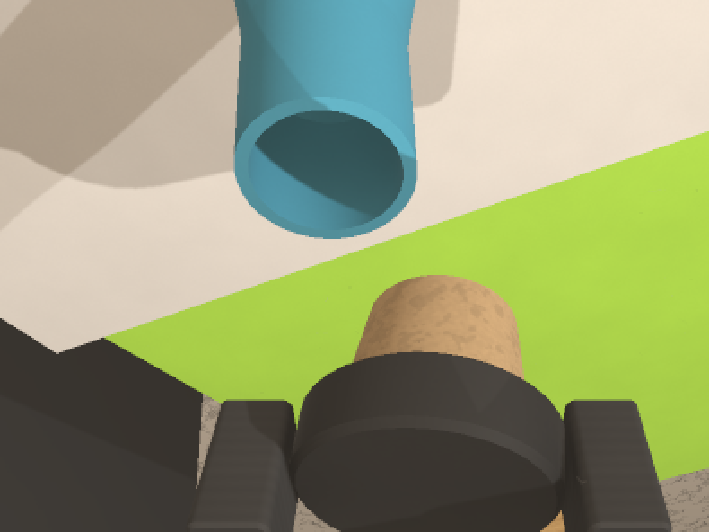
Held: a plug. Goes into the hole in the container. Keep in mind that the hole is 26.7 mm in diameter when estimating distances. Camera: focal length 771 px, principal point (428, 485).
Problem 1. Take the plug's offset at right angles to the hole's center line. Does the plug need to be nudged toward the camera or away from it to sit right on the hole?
Away from it
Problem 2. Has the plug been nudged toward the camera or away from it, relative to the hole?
Toward it
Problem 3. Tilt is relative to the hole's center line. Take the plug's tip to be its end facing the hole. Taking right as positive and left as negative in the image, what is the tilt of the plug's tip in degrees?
9°
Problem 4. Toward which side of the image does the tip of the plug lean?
Right
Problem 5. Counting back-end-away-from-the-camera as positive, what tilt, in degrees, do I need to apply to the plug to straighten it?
5 degrees
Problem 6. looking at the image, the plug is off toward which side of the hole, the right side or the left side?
the right side
